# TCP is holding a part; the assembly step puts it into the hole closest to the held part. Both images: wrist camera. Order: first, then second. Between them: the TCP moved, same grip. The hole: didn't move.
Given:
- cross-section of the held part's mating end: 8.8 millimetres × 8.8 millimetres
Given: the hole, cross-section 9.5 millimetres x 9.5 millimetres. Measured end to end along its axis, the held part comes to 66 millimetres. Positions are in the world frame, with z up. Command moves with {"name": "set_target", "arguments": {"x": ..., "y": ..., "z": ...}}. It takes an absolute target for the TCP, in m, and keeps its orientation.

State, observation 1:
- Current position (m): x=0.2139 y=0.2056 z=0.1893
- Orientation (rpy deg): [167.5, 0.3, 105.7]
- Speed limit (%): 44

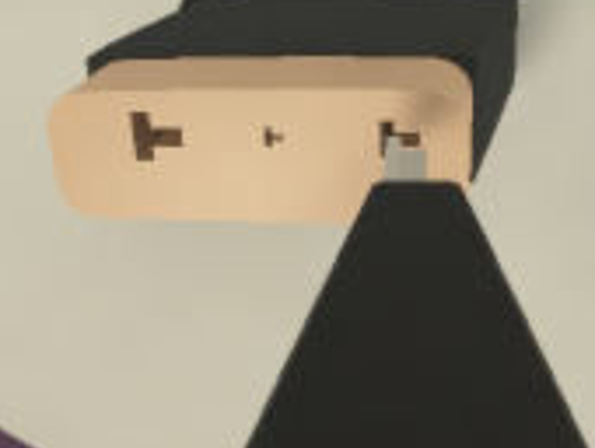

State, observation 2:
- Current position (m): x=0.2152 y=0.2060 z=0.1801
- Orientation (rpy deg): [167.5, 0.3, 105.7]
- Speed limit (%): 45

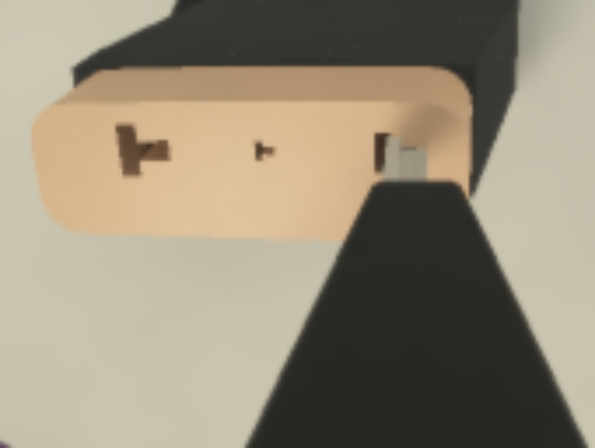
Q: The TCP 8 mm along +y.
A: {"name": "set_target", "arguments": {"x": 0.2152, "y": 0.2140, "z": 0.1801}}

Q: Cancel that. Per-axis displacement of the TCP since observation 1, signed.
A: x=0.0013 y=0.0004 z=-0.0092
